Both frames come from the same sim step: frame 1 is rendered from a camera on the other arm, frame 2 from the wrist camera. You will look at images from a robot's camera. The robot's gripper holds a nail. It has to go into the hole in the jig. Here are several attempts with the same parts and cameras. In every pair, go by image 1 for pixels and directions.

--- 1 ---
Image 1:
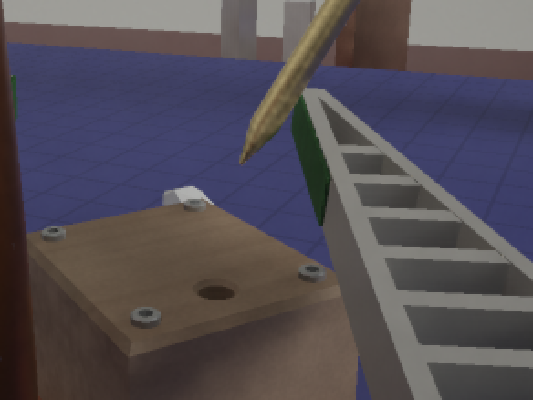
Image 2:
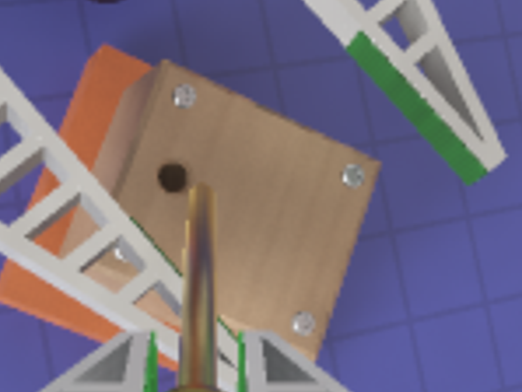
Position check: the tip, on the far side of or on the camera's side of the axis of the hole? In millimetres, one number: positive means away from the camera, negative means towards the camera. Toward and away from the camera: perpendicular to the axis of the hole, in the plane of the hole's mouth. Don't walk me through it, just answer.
2.1
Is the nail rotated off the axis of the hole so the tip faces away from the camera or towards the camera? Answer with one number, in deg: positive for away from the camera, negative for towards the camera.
-14

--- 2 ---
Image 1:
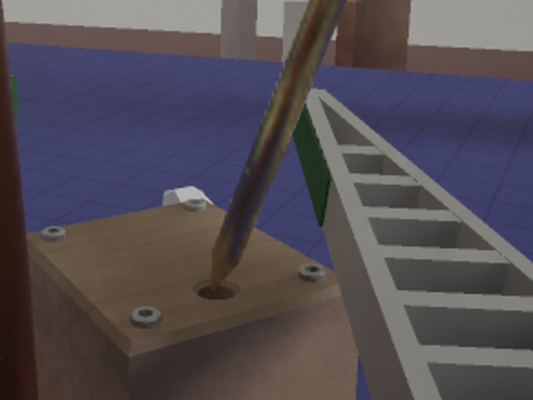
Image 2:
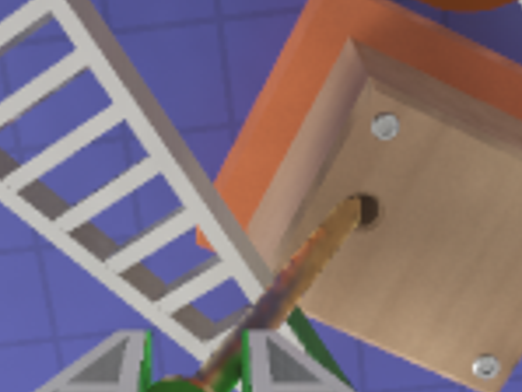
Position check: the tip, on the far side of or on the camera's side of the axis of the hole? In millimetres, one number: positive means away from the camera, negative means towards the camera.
-2.6
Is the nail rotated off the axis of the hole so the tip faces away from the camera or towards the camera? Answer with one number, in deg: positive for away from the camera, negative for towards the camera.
13

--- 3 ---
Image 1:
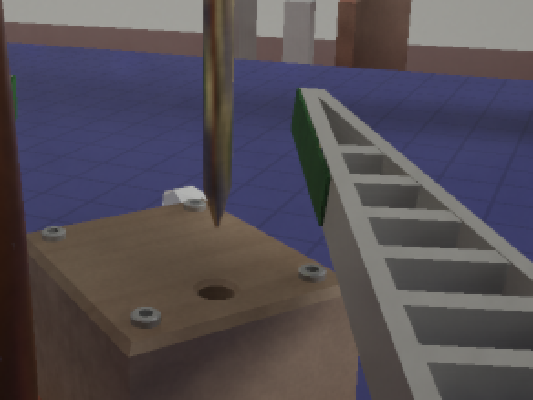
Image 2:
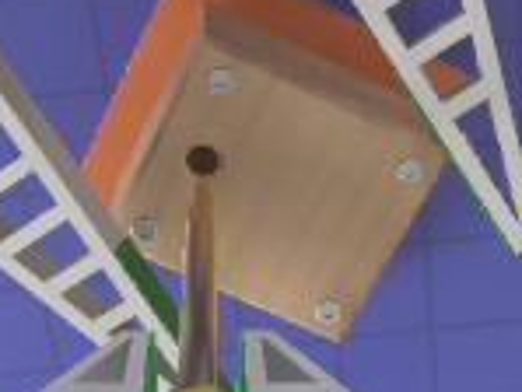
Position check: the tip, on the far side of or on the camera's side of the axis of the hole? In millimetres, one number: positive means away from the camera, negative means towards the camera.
0.0
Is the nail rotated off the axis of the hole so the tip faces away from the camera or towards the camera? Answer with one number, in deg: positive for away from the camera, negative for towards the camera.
0
